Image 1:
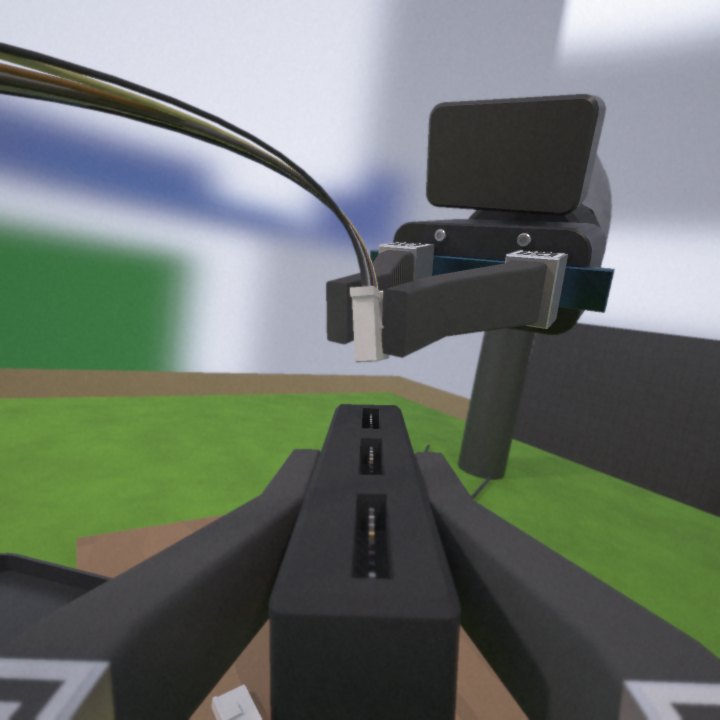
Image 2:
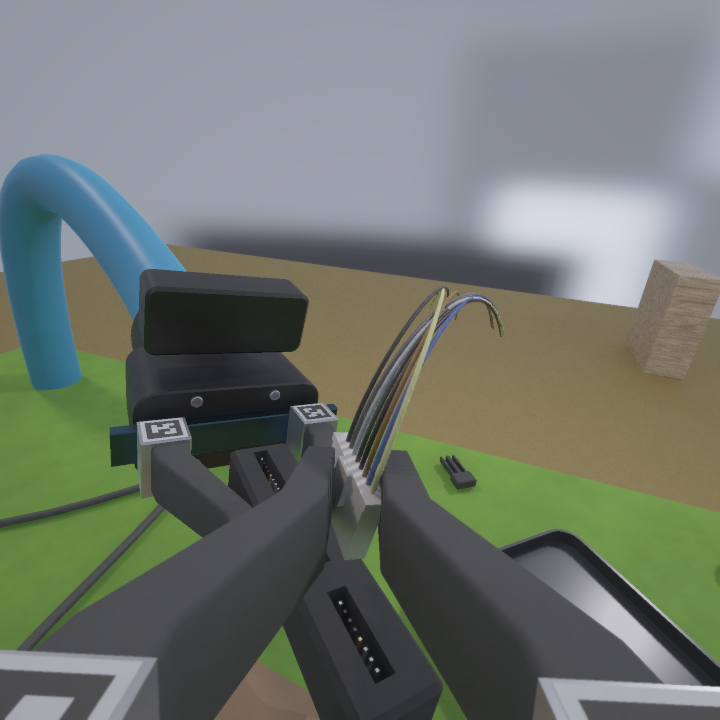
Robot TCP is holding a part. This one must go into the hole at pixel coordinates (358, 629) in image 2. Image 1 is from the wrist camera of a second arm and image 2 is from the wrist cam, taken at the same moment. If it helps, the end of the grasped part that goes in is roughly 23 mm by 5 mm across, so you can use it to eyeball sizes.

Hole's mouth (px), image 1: (371, 417)
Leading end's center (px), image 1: (374, 360)
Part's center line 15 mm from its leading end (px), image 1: (371, 302)
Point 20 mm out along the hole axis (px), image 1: (372, 351)
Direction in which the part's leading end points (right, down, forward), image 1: [0.05, 1.00, 0.03]
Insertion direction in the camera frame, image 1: [-0.02, 0.99, 0.12]
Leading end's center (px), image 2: (340, 519)
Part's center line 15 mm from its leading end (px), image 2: (356, 472)
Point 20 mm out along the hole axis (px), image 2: (374, 565)
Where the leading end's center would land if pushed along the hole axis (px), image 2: (328, 578)
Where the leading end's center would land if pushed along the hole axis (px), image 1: (372, 432)
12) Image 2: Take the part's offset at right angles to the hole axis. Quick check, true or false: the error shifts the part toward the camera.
False
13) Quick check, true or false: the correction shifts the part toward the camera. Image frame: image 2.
True
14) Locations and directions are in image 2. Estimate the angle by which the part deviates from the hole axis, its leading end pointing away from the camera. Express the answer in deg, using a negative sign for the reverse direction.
2
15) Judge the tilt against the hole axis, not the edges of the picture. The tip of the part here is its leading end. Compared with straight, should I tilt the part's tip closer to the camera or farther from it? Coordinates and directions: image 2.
Closer to the camera.
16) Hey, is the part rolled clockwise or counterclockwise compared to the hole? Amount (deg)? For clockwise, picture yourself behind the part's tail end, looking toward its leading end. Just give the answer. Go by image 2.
Clockwise, 10°
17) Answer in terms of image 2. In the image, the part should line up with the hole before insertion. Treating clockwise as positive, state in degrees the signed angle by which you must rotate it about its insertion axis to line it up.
-10°
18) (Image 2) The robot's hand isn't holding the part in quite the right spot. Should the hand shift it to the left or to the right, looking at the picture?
It should shift it to the right.
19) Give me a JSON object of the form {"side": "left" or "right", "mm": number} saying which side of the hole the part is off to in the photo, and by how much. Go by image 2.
{"side": "left", "mm": 10}
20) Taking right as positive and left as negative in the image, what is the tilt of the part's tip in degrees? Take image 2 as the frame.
-6°
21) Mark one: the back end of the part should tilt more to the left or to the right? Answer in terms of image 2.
left
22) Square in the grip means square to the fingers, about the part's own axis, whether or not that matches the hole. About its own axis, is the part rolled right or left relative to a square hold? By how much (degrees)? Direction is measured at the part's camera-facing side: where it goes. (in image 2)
Right, 21°
